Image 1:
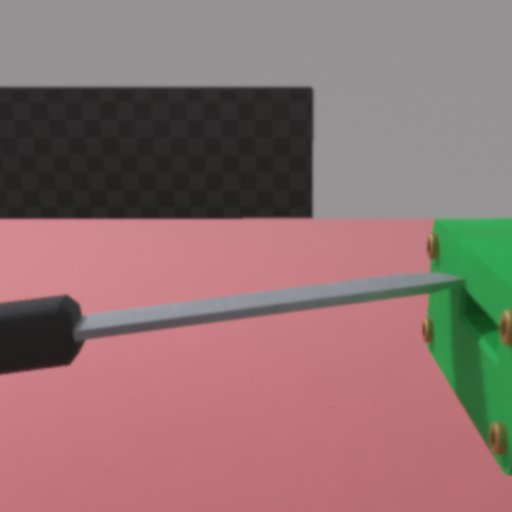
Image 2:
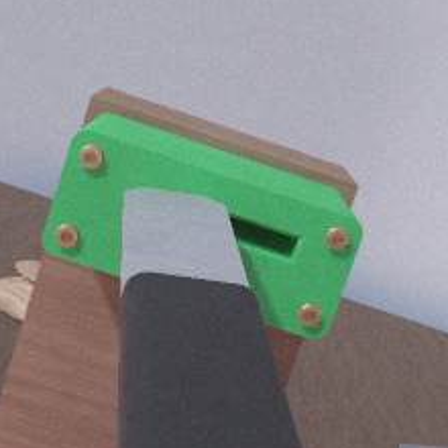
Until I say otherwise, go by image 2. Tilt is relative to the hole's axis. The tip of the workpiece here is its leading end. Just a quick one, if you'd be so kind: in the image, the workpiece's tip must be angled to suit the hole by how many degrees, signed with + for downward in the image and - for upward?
+7°

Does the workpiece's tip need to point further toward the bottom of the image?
Yes

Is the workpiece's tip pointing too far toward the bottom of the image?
No

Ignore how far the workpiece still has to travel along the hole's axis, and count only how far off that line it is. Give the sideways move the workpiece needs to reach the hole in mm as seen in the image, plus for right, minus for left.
+15.6 mm

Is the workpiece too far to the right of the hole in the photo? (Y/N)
N

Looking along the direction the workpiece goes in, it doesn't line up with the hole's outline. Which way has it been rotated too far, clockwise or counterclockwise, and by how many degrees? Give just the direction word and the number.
counterclockwise 9

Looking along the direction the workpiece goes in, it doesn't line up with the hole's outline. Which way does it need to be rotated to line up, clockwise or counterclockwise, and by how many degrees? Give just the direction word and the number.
clockwise 9

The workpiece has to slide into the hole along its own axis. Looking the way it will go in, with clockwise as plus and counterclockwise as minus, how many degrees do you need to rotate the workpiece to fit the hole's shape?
+9°

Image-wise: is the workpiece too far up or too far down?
Too far up

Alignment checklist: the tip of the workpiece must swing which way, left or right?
right
